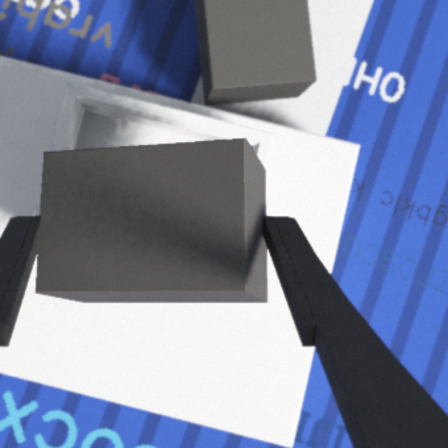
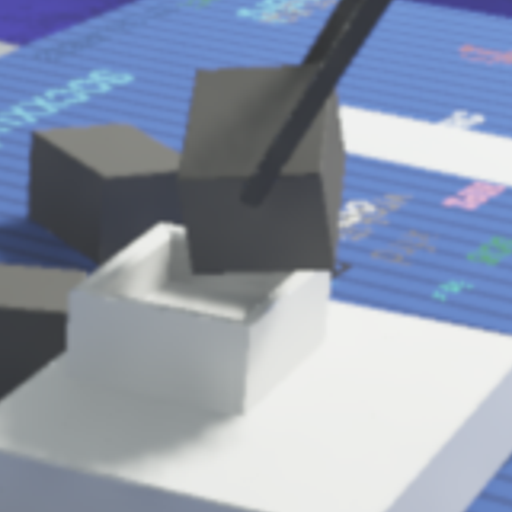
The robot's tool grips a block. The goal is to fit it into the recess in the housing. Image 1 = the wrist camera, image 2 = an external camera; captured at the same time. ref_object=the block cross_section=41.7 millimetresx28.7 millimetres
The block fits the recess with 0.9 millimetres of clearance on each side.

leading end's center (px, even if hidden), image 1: (173, 237)
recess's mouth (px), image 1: (152, 184)
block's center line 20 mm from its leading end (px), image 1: (144, 221)
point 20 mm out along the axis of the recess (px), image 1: (152, 176)
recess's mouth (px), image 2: (202, 272)
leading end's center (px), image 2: (271, 215)
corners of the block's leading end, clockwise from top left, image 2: (212, 162), (344, 157), (333, 271), (194, 275)
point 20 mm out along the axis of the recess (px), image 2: (208, 182)
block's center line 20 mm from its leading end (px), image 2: (258, 136)
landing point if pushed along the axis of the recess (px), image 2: (267, 272)
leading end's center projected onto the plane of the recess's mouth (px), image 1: (170, 237)
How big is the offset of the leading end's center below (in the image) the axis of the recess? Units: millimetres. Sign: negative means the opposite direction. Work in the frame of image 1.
13
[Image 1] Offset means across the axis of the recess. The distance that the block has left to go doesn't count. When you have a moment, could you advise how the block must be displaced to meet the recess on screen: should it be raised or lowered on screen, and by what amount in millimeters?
Raised, 13 mm
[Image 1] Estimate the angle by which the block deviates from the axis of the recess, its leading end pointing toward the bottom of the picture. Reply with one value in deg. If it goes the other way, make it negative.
9
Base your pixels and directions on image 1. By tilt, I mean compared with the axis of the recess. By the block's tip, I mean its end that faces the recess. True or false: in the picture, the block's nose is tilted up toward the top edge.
False
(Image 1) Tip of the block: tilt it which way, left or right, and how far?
18° to the left
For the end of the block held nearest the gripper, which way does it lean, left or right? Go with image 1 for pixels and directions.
left
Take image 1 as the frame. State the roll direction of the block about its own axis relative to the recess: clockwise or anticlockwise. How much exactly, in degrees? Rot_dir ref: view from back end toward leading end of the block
anticlockwise, 14 degrees
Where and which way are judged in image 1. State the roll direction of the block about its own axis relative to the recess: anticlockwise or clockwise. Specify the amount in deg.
anticlockwise, 14 degrees
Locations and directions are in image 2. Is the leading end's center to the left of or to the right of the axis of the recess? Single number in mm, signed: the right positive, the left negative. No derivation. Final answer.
13
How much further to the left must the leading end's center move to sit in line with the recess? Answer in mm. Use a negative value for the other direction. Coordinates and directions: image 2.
13
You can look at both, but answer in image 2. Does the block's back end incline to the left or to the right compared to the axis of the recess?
left
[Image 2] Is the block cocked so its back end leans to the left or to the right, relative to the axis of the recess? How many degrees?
left, 10 degrees
